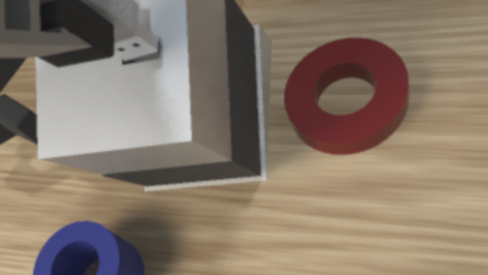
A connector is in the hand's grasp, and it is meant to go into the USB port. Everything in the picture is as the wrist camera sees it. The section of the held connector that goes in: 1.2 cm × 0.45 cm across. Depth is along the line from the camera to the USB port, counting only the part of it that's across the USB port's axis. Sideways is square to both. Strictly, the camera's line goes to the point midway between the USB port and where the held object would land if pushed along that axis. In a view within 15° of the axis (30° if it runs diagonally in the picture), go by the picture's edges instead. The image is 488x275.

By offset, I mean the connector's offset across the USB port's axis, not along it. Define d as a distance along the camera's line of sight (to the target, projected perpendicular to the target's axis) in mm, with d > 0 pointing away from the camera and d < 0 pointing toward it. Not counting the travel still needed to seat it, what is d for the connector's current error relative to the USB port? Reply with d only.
-1
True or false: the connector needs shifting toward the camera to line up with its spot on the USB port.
False
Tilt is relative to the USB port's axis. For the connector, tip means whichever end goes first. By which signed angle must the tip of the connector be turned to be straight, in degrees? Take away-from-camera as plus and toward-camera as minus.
+12°
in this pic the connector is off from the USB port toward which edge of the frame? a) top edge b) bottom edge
a
